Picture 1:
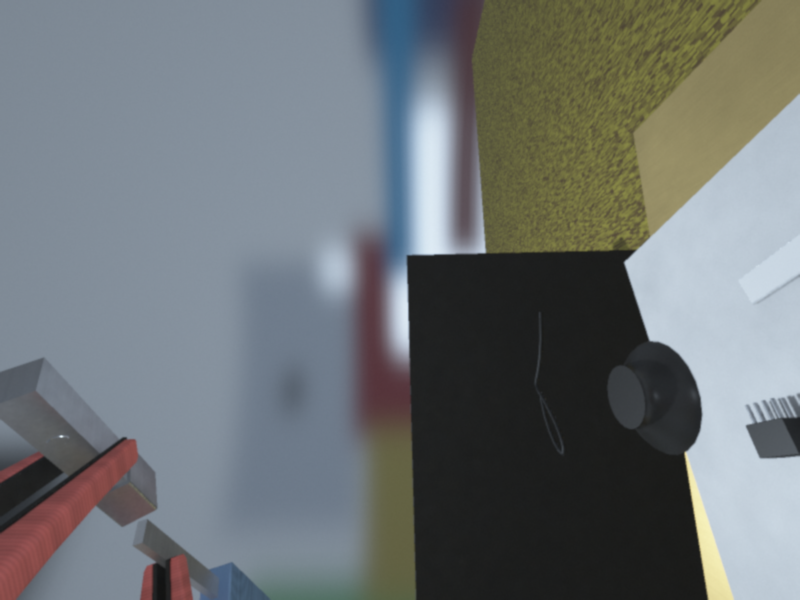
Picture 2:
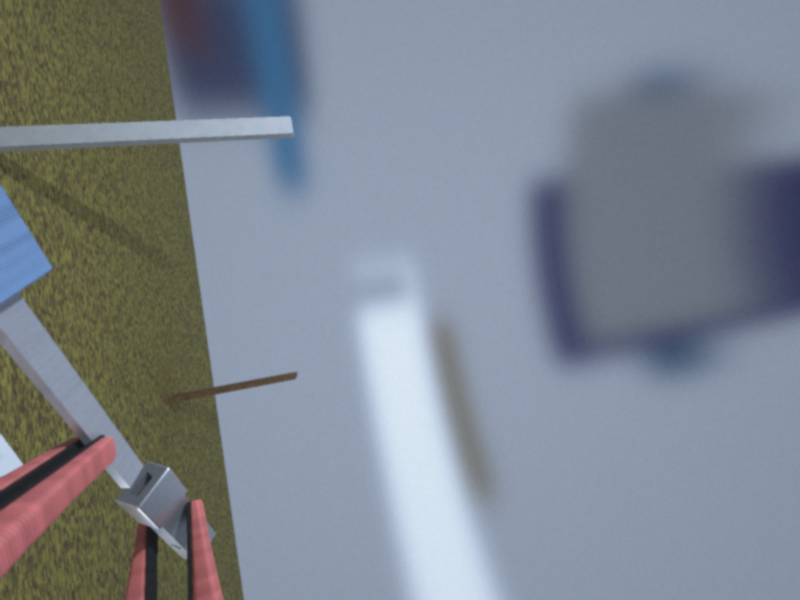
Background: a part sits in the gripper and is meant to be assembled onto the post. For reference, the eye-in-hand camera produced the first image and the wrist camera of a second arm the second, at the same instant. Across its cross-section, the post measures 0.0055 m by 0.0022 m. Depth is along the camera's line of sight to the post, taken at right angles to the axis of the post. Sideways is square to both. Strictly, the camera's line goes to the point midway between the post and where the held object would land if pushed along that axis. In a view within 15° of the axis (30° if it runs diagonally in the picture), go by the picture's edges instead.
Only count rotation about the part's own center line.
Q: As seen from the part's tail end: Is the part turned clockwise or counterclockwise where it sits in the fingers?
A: counterclockwise

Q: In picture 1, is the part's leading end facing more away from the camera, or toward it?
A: away

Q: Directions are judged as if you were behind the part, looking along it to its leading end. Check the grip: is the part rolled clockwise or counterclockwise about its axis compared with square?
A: counterclockwise

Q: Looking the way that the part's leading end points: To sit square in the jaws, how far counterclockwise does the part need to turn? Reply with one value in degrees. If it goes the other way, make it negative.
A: -31

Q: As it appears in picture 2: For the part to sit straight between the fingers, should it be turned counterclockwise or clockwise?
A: counterclockwise
